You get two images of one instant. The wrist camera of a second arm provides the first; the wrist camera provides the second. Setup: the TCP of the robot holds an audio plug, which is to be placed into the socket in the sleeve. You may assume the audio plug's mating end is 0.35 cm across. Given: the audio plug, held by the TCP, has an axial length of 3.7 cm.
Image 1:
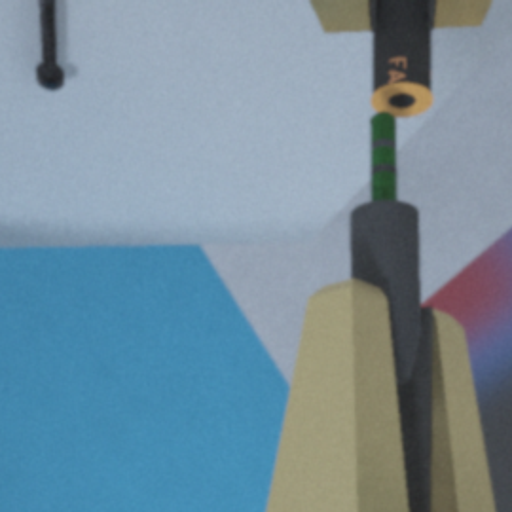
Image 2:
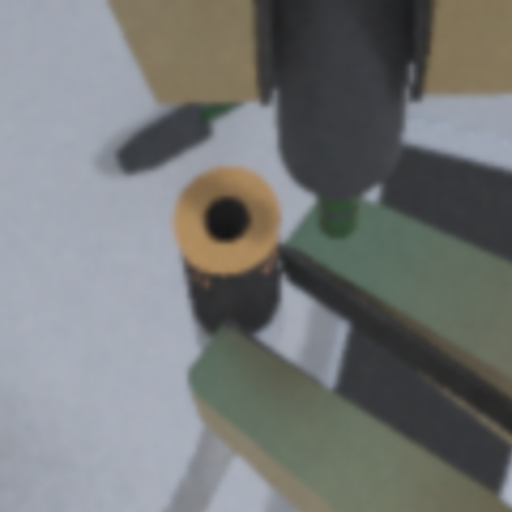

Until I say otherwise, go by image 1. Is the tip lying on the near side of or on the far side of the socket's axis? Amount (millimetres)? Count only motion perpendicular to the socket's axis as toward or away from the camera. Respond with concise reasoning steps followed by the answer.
Image 1: tip at (382, 116), socket at (401, 100)
Image 2: tip at (338, 220), socket at (226, 220)
Let g be the gap along the axis, d the offset away from image 1's camera, and s the offset to the right in image 1
s ≈ -2.7 mm
In image 1 it looks 1.9 mm out along the axis: 0.87 g + 0.5 d + 0.01 s = 1.9
In image 2 it looks 9.0 mm across the axis (right is positive): -0.7 d - 0.71 s = 9.0
Solving: g = 8.0 mm, d = -10.1 mm
Answer: 10.1 mm to the near side
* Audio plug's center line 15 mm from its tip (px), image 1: (384, 222)
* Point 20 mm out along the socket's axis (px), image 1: (400, 229)
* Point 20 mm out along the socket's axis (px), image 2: (212, 94)
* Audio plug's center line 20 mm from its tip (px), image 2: (341, 94)
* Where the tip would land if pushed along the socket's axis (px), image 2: (337, 264)
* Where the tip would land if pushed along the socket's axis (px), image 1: (383, 60)
